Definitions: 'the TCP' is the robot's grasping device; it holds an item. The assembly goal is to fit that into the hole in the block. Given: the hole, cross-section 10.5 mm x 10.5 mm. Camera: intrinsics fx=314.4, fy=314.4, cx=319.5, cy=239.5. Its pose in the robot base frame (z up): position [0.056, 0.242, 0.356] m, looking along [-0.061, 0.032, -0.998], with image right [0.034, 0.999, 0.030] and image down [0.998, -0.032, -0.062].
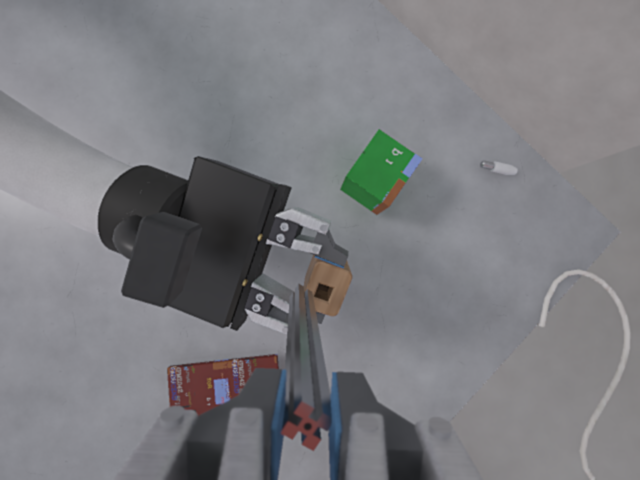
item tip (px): [301, 294]
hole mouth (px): [323, 292]
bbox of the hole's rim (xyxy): [313, 283, 333, 302]
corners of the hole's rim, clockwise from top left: [318, 283], [333, 288], [328, 302], [313, 297]
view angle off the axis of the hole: 20°
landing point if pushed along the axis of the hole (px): [302, 284]
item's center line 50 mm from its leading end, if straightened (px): [294, 333]
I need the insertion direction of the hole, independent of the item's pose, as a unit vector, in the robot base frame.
[-0.25, 0.03, -0.97]
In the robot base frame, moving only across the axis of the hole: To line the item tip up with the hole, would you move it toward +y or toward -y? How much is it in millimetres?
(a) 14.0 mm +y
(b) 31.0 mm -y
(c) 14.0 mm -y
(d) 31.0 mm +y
a
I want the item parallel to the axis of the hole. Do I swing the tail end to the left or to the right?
left
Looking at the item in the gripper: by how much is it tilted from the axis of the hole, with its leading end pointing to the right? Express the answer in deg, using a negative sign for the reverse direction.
-4
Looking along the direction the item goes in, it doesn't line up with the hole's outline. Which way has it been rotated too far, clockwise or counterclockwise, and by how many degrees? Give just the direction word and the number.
clockwise 13
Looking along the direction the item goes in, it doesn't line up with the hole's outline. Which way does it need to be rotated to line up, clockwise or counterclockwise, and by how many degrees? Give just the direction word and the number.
counterclockwise 13
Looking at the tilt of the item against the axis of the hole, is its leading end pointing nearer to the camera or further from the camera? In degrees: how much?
further, 4°
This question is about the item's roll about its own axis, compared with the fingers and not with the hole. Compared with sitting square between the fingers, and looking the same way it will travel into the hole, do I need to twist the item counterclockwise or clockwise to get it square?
counterclockwise
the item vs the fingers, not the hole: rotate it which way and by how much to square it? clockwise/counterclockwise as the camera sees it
counterclockwise, 30°
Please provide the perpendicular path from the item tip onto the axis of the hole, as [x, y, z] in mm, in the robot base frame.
[6.5, 14.0, -1.2]
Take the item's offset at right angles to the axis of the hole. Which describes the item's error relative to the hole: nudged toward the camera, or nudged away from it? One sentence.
It's nudged toward the camera.
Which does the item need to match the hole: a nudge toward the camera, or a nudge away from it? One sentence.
It needs a nudge away from the camera.
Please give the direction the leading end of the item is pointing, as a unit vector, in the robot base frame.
[-0.18, -0.04, -0.98]
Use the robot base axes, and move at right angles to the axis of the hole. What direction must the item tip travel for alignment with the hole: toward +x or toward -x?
+x
